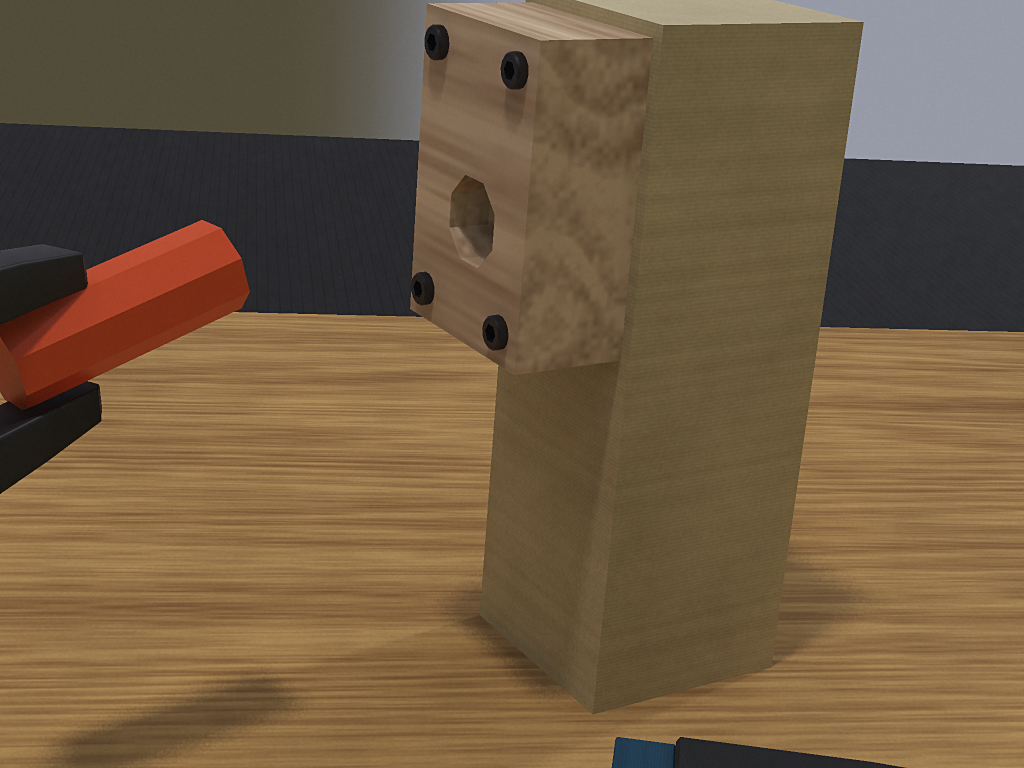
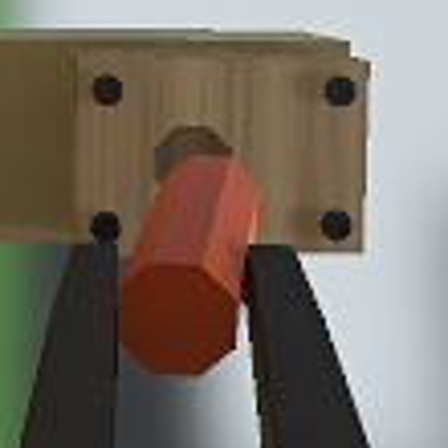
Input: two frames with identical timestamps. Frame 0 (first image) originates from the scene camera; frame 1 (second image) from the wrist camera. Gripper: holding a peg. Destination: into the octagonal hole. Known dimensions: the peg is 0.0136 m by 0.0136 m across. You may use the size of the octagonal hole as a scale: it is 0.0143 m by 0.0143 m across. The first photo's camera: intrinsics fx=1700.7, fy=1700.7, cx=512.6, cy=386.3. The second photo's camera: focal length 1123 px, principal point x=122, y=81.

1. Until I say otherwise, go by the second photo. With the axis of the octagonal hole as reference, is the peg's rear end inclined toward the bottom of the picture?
Yes

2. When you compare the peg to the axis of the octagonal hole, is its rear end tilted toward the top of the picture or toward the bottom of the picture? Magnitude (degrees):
Down, 9.0 deg

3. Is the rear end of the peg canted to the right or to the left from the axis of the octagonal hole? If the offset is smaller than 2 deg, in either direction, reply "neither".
Left

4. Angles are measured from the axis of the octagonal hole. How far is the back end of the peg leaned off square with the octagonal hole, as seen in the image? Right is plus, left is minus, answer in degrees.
-15.4°

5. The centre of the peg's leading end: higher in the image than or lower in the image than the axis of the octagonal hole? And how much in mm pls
Higher, 2.3 mm

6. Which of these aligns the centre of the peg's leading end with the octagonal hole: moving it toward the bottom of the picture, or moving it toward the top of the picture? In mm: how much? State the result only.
Down, 2.3 mm

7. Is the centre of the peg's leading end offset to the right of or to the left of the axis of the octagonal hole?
Left

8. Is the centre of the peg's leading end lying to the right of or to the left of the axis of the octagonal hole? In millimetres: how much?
Left, 4.2 mm
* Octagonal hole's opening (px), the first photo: x=471, y=221
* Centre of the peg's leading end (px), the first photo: x=221, y=264
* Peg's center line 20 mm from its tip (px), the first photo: x=108, y=315
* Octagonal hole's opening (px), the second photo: x=192, y=165
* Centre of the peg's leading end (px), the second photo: x=209, y=201
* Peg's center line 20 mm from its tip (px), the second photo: x=193, y=256
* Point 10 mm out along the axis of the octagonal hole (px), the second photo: x=201, y=175
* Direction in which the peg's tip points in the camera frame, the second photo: [0.18, -0.25, 0.95]
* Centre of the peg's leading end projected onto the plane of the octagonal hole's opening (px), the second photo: x=169, y=153
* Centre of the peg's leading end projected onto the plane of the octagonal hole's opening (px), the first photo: x=463, y=242

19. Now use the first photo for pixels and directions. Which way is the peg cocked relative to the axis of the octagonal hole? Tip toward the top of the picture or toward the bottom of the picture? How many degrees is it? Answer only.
Up, 17.4 deg

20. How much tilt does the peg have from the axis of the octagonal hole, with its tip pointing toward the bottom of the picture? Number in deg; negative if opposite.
-17.4

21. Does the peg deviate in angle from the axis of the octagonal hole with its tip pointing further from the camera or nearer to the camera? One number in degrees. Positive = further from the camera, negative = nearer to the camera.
4.4

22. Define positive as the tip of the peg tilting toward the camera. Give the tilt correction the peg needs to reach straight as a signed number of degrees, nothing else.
4.4
